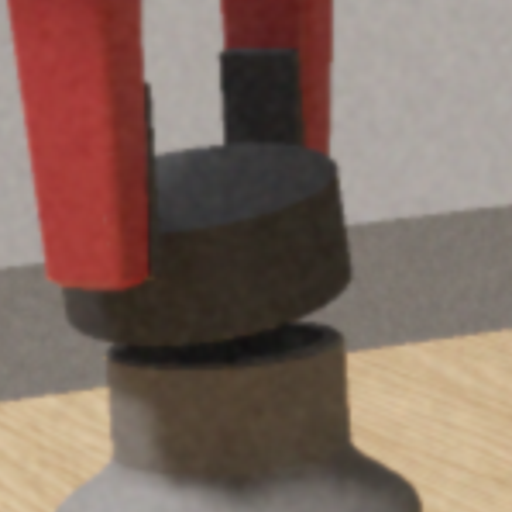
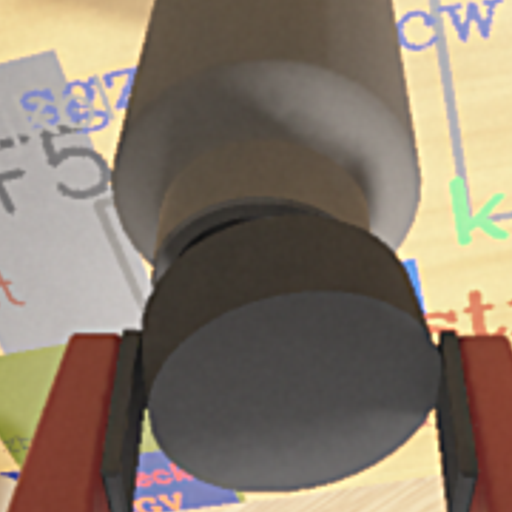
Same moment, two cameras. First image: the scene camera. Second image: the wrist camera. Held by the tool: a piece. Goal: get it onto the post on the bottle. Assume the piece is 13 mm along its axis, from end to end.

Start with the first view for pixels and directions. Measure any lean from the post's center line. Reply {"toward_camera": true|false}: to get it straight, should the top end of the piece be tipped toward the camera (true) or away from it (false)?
{"toward_camera": false}
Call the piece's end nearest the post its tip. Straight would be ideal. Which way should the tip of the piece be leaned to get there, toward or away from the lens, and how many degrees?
Toward the lens, 9°
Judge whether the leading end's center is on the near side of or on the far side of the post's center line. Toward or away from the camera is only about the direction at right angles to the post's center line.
Near side
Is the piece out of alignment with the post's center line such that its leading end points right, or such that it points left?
Right
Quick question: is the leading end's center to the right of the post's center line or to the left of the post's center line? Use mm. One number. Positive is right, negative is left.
-1.4
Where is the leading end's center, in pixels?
[209, 294]
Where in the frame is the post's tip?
[224, 340]
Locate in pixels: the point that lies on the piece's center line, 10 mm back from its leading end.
[196, 208]
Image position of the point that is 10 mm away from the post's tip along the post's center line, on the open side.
[219, 251]
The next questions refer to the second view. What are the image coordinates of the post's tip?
[262, 288]
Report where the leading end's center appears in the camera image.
[279, 323]
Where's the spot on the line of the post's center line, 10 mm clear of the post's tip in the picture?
[260, 348]
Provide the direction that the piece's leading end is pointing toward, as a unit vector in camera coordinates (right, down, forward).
[-0.21, -0.70, 0.68]
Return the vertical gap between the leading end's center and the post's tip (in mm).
5.5 mm
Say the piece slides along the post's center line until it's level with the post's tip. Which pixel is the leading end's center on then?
[279, 291]
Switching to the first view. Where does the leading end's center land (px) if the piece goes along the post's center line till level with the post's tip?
[212, 344]
